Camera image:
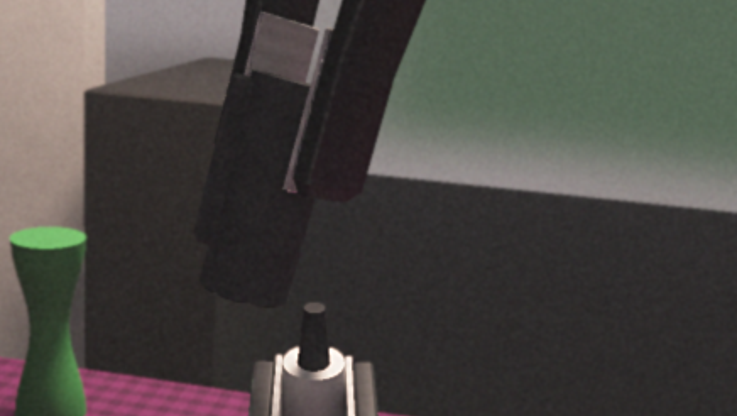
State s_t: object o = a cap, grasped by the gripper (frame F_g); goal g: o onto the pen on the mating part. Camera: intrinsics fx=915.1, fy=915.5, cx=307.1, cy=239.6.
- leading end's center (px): (243, 291)
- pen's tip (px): (314, 307)
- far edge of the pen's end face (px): (314, 302)
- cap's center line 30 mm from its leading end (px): (296, 90)
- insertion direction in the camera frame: [-0.01, 0.90, 0.45]
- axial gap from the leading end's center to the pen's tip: 2.4 mm
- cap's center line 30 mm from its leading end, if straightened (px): (237, 92)
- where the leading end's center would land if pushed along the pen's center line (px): (243, 305)
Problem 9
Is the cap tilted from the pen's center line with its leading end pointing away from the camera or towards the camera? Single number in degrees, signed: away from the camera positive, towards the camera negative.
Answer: -14.5
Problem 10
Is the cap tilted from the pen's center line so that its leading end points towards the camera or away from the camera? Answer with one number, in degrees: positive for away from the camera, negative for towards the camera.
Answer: -14.5
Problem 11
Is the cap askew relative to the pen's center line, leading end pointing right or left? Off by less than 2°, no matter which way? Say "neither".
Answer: left
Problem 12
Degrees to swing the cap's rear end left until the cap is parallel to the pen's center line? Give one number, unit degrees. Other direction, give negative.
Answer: 15.1
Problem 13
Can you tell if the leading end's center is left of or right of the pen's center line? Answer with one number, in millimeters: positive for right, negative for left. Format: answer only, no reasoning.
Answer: -10.4
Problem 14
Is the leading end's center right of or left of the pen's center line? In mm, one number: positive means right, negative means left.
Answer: -10.4
